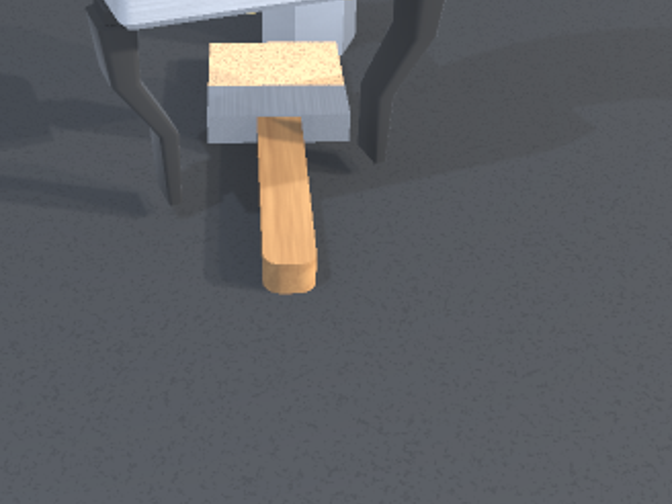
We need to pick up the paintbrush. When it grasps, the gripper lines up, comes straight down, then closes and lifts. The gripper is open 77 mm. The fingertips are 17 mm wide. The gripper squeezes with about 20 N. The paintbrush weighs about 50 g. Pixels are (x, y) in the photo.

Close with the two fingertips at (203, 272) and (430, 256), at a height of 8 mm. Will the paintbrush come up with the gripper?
Yes
